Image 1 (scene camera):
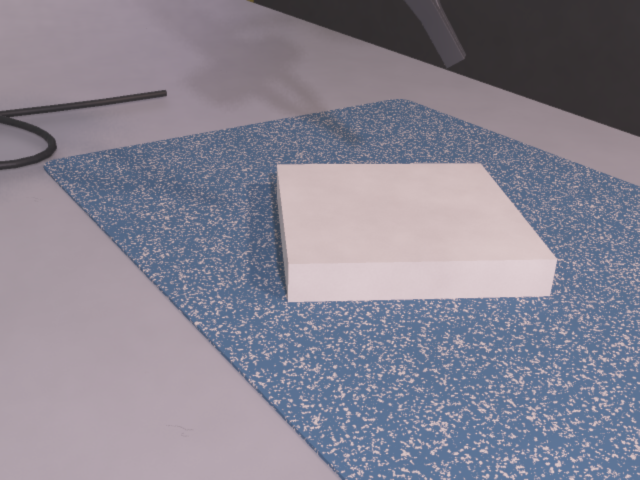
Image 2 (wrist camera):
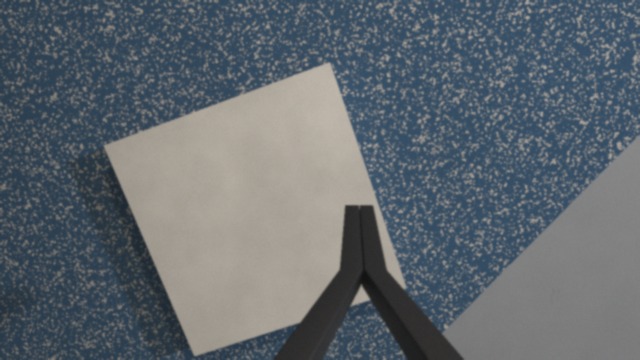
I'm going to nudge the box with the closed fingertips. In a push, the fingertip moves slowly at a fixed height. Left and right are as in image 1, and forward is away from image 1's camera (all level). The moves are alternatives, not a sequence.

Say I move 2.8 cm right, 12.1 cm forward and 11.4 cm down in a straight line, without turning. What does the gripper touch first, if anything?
The box

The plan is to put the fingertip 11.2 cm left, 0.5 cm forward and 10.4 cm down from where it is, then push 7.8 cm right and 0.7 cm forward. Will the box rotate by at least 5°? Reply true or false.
true

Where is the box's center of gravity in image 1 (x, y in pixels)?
(398, 222)
